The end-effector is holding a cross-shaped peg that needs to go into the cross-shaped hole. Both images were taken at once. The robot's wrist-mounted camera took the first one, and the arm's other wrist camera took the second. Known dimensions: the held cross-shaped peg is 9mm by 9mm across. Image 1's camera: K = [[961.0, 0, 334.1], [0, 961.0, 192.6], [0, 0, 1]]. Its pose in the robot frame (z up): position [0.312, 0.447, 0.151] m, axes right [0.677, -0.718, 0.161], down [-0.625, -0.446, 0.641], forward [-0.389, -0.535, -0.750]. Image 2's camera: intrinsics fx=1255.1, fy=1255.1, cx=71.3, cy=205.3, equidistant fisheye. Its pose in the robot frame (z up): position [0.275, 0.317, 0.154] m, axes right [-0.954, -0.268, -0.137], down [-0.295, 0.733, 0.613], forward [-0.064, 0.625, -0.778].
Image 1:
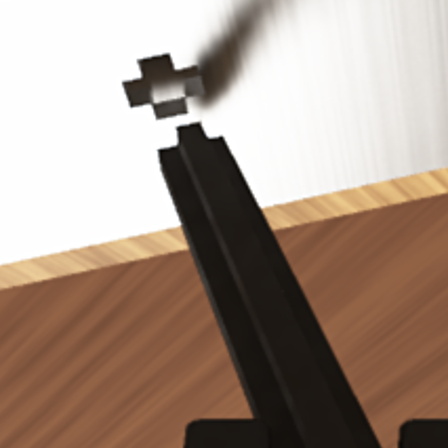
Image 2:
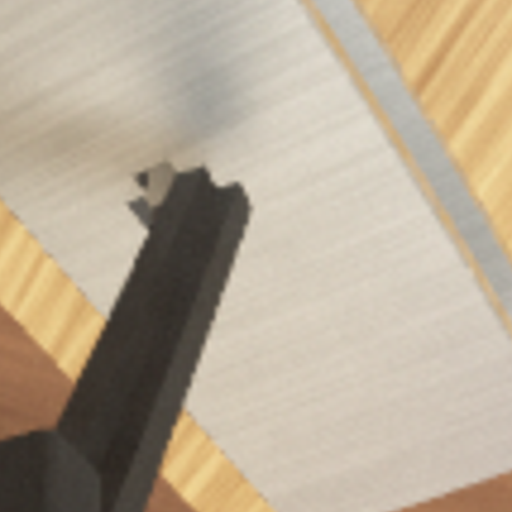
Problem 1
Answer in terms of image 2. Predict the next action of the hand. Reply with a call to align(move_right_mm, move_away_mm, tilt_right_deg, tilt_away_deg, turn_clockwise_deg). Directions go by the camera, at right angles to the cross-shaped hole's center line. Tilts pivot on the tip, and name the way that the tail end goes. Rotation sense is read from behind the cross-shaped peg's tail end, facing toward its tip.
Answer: align(-3.6, 5.2, 9, 7, -8)
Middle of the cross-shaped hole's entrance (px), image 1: (163, 87)
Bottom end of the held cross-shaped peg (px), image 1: (191, 152)
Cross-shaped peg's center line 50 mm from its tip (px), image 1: (316, 435)
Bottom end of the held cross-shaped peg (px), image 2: (207, 205)
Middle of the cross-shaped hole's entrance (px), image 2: (174, 199)
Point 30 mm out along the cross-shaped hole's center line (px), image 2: (150, 394)
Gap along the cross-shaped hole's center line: 7.2 mm
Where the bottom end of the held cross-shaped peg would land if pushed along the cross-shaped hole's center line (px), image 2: (210, 165)
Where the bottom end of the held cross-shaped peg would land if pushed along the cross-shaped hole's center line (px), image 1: (189, 120)

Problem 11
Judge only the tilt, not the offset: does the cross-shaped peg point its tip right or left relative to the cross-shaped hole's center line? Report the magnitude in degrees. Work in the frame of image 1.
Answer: Left, 10.4°

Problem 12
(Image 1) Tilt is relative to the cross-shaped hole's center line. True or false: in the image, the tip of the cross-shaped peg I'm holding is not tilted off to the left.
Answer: False
